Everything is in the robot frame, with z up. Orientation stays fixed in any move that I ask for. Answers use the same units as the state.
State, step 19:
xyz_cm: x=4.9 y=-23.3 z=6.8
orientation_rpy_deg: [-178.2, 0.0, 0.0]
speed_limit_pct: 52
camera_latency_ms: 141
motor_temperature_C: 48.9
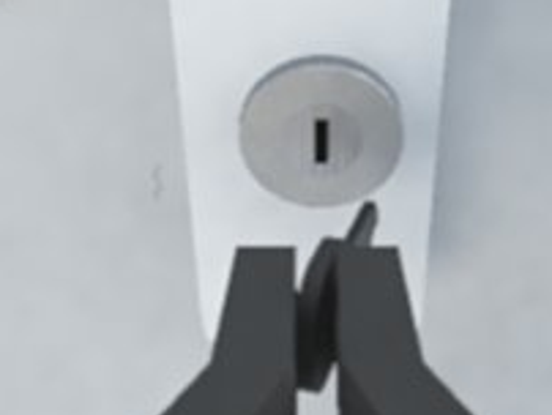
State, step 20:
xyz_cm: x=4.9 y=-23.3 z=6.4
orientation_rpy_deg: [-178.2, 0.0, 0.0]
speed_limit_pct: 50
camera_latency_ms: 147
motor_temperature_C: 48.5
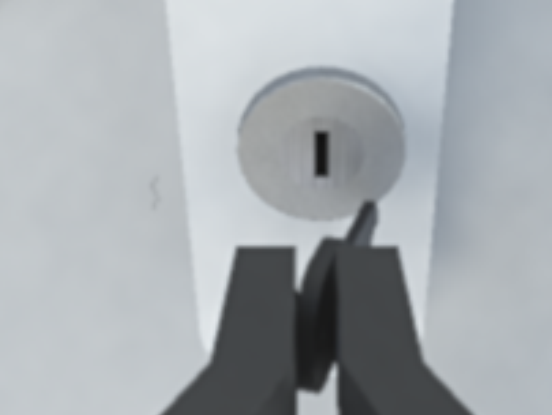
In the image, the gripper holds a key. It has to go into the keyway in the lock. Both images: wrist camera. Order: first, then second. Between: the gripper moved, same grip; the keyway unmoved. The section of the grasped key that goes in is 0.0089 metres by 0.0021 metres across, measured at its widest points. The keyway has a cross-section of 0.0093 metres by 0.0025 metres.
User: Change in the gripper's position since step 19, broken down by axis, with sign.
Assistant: x=0.0 y=0.0 z=-0.4
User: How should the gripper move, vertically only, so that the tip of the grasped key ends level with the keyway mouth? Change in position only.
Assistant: x=0.0 y=0.0 z=-0.3
